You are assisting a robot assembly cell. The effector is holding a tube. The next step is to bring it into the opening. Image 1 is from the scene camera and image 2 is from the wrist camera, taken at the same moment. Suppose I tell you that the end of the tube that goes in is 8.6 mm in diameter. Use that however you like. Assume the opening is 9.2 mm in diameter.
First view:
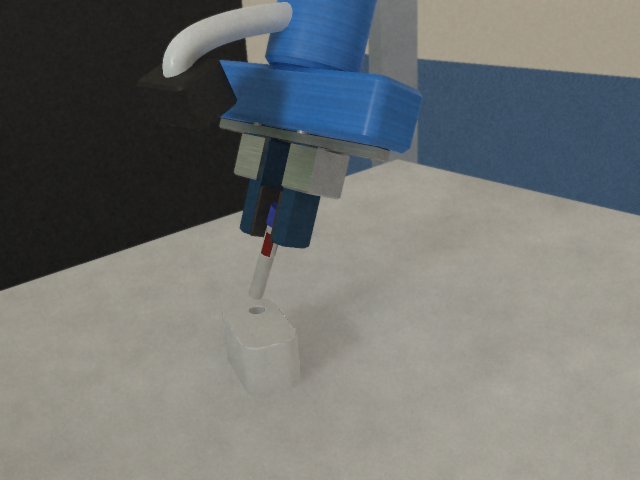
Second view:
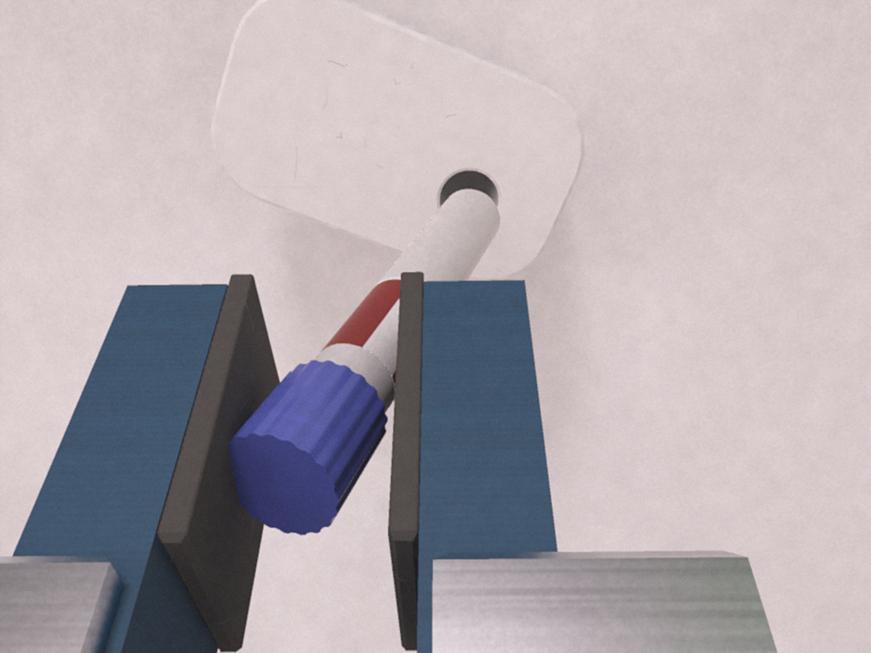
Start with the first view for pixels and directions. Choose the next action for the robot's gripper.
Tilt the tube's tail end 18° to the left and 9° further from the camera, pivoting on its tip. Then guide it straight in.
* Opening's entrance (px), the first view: [257, 309]
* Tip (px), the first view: [255, 295]
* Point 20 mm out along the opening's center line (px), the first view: [253, 278]
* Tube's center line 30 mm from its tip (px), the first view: [267, 252]
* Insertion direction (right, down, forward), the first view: [0.06, 0.92, 0.39]
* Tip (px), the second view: [472, 215]
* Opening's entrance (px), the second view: [469, 200]
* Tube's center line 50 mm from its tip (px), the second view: [324, 421]
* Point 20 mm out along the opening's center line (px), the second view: [474, 232]
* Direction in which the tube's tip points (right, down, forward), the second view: [0.31, -0.50, 0.81]
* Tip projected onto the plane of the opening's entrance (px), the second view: [470, 201]
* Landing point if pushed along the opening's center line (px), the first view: [257, 309]
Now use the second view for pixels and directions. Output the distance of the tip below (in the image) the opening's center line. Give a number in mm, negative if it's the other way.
0
